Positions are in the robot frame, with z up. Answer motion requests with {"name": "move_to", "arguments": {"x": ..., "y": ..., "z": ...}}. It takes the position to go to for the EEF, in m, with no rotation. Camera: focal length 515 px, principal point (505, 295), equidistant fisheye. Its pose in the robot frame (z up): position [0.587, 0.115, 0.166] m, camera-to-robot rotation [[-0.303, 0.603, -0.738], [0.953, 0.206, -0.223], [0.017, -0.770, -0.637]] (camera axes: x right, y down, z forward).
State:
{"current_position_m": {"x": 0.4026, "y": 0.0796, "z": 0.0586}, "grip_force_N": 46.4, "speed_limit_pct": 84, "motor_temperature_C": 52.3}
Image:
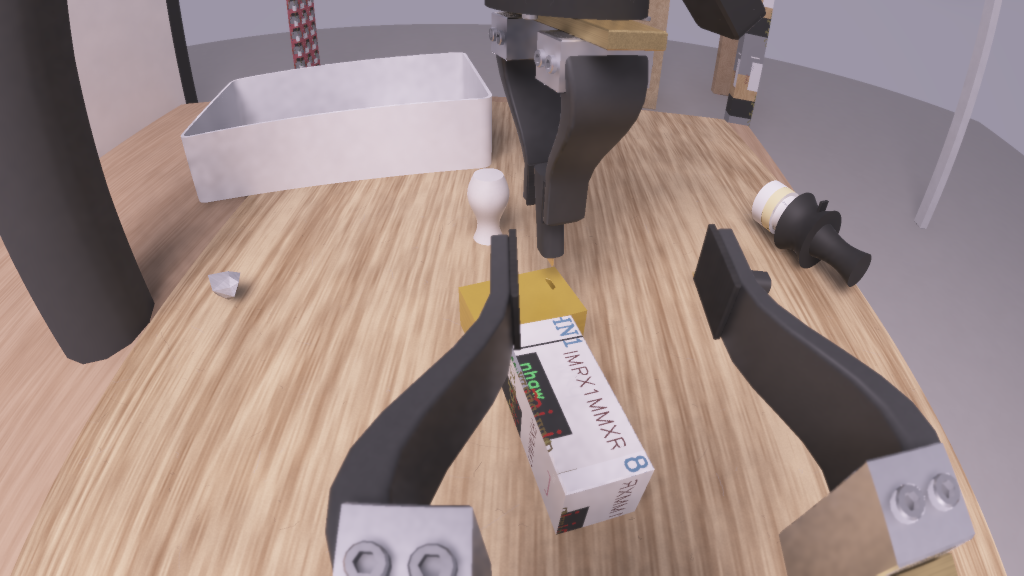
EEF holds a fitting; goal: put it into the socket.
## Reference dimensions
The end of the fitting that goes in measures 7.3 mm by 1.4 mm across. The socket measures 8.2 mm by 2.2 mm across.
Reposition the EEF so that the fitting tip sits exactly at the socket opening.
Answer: {"name": "move_to", "arguments": {"x": 0.4044, "y": 0.0809, "z": 0.0481}}
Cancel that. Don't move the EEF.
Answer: {"name": "move_to", "arguments": {"x": 0.4026, "y": 0.0796, "z": 0.0586}}
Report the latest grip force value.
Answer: 46.4 N
